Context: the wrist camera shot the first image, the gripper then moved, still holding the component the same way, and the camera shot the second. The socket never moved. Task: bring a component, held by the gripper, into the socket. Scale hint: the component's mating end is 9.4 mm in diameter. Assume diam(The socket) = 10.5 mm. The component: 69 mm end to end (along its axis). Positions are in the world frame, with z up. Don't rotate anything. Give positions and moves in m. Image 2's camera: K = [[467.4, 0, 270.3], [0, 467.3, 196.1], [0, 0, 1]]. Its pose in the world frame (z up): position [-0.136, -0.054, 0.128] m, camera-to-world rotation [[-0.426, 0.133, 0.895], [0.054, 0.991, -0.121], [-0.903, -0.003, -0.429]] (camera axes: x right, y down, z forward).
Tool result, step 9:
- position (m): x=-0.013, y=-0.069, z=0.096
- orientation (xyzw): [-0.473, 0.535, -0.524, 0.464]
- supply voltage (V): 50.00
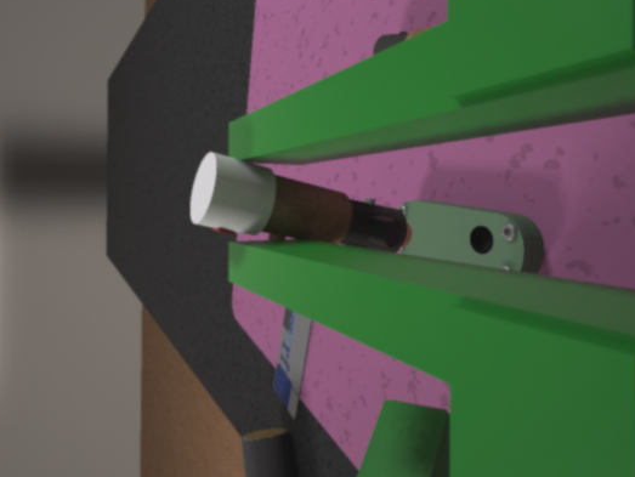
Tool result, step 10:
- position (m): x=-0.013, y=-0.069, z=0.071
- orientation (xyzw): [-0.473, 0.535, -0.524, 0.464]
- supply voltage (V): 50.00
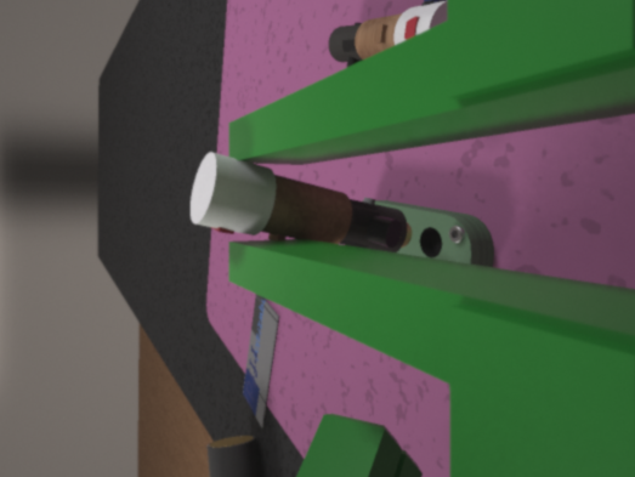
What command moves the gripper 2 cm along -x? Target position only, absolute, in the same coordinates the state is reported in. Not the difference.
x=-0.033, y=-0.069, z=0.071
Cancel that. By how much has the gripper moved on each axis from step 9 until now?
x=0.000, y=0.000, z=-0.025
